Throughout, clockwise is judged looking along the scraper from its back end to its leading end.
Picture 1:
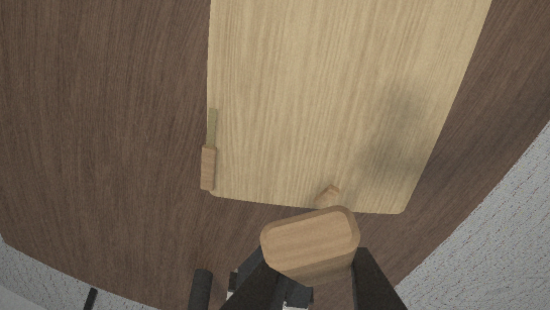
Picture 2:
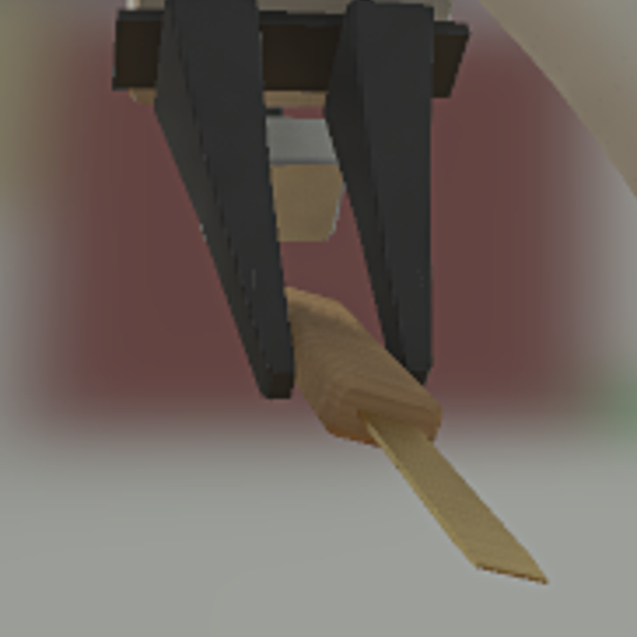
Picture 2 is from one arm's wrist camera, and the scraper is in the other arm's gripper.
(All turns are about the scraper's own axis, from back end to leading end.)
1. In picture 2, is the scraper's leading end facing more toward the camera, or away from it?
Toward
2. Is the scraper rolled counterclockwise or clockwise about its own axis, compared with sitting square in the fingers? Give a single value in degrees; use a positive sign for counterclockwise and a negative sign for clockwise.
17
